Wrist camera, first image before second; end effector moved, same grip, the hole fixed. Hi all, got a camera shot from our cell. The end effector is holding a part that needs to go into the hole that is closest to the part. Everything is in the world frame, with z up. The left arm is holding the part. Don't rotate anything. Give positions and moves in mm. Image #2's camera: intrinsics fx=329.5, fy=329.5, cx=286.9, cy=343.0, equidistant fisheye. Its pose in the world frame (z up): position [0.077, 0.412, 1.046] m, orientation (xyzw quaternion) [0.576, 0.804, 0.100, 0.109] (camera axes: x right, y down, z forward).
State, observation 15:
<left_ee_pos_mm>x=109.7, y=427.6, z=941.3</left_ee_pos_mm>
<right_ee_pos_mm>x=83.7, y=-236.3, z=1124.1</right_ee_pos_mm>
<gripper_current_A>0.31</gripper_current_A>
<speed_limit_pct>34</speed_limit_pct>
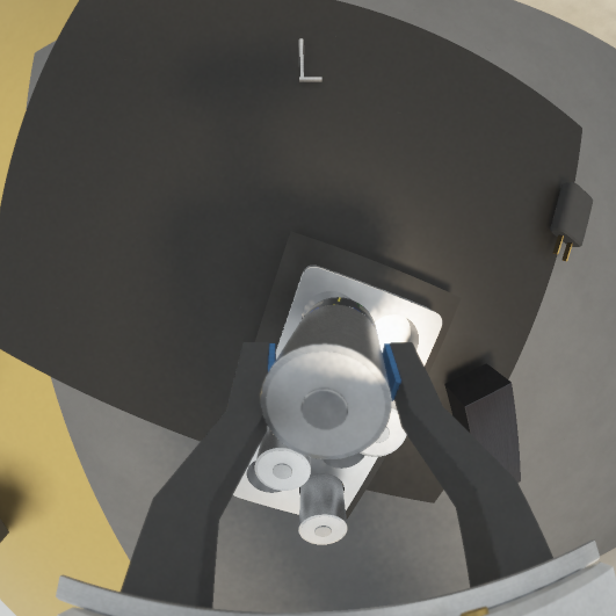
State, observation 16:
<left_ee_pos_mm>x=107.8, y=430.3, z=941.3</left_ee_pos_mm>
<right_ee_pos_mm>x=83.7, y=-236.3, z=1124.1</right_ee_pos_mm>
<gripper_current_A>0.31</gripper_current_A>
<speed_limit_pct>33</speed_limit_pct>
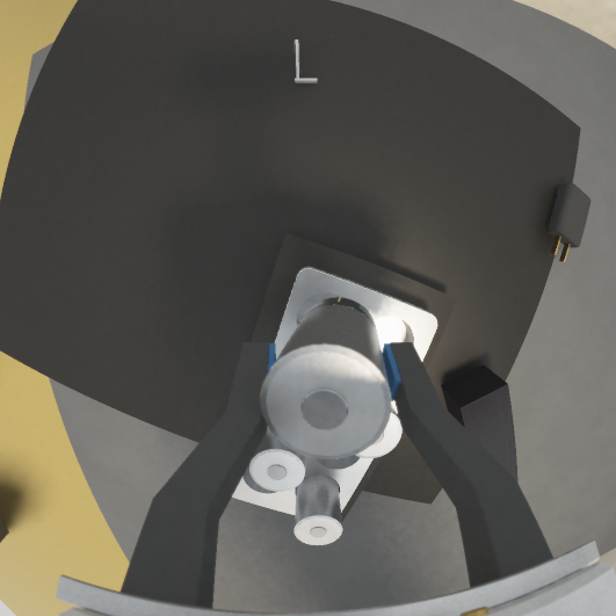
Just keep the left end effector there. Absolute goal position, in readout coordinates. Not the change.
x=107.8, y=430.3, z=941.3
